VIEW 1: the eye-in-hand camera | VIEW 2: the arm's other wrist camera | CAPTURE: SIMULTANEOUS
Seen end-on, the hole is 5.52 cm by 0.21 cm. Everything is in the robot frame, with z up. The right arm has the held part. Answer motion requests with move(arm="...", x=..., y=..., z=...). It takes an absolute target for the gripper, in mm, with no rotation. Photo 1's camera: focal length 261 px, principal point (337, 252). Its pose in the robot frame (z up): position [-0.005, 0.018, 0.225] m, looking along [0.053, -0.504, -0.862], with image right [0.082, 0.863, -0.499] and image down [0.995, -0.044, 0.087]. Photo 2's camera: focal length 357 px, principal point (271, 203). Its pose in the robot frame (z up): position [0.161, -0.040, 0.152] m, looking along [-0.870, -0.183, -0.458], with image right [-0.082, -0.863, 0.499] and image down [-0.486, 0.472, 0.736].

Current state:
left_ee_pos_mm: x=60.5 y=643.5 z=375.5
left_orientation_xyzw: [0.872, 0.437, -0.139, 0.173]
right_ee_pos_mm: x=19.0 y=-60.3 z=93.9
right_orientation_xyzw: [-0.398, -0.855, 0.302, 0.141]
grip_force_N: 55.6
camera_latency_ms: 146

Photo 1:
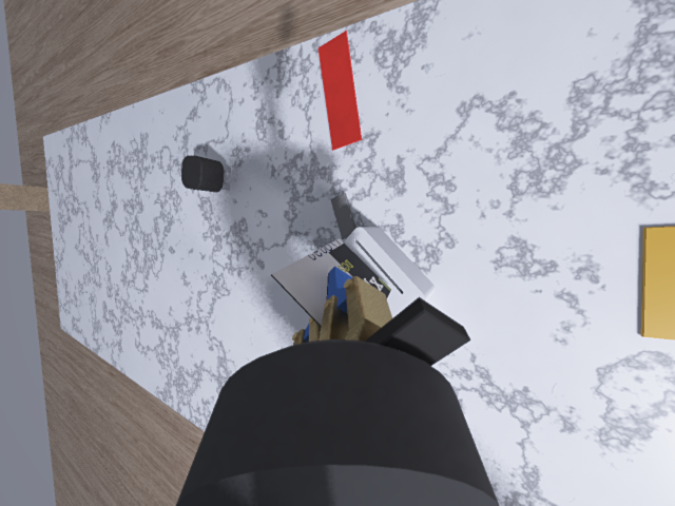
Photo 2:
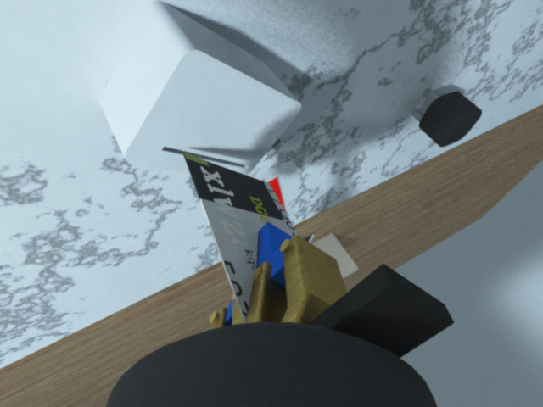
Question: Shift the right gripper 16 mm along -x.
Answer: move(arm="right", x=3.0, y=-60.3, z=93.9)
